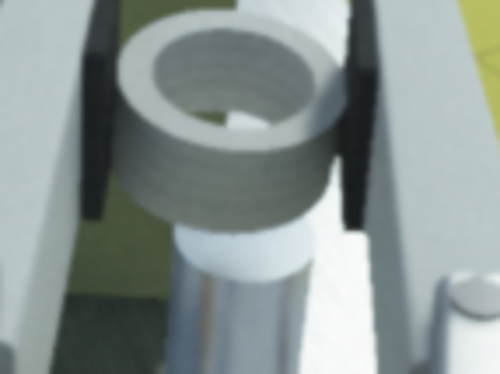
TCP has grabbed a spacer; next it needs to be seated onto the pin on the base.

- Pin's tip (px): [245, 234]
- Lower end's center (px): [222, 160]
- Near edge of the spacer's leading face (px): [214, 235]
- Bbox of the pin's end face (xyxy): [175, 191, 316, 281]
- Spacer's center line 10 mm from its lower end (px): [233, 84]
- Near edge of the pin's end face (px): [242, 281]
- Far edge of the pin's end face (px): [249, 191]
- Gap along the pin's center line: 11.1 mm
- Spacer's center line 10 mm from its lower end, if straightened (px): [229, 80]
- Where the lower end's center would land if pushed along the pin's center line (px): [215, 244]
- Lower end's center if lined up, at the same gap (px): [254, 151]
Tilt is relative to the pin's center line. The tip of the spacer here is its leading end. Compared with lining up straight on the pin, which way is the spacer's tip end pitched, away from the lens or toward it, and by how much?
Away from the lens, 4°
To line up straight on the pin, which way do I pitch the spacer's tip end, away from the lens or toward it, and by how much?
Toward the lens, 4°
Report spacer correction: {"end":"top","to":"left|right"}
{"end":"top","to":"left"}
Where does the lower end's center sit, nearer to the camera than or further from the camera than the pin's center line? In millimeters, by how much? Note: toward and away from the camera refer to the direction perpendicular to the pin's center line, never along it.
2.1 mm nearer
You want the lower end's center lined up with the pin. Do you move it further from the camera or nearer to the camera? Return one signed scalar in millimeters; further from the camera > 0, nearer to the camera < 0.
2.1
